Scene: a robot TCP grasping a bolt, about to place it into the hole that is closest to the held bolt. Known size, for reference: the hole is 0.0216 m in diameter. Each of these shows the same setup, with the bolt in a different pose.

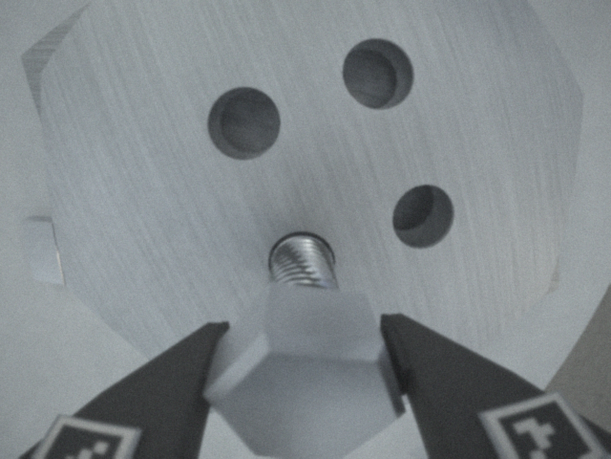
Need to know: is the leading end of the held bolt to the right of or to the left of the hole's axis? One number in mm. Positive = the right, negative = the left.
0.0

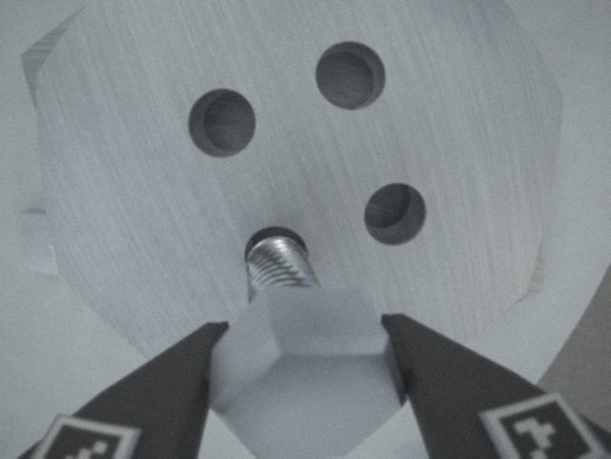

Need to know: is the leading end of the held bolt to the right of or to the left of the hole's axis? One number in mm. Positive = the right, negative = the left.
0.6

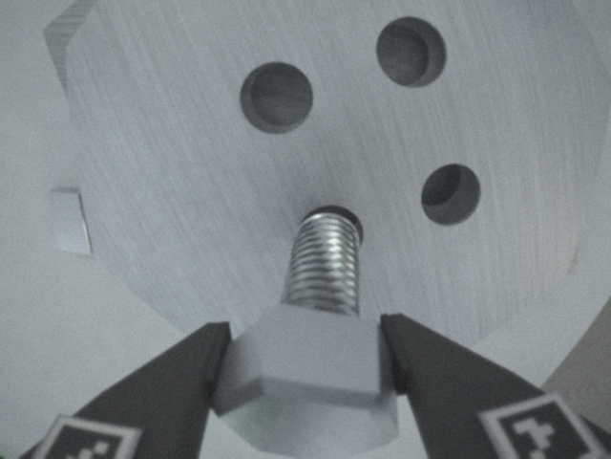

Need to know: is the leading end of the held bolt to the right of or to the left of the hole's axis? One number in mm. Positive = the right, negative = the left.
-1.1

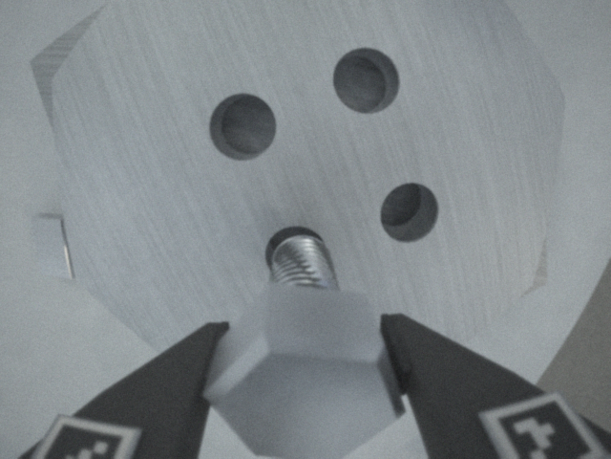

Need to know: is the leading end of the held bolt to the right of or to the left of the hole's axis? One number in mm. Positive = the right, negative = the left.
1.9

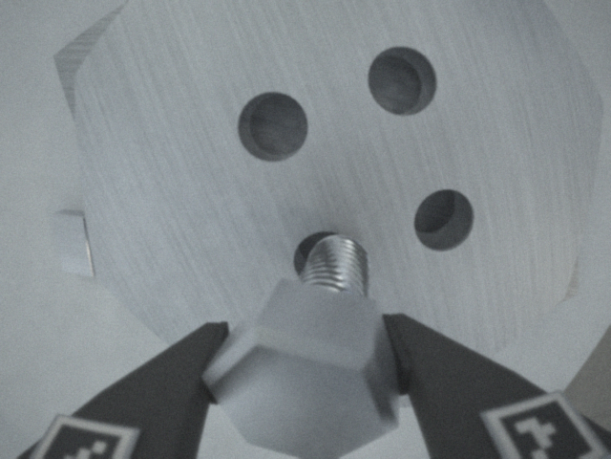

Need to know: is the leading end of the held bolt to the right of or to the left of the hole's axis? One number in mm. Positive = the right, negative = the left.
4.6

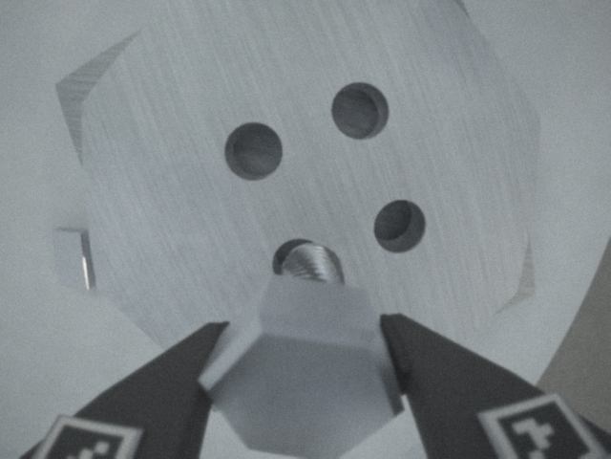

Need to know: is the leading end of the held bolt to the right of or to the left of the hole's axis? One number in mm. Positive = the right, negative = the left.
4.4
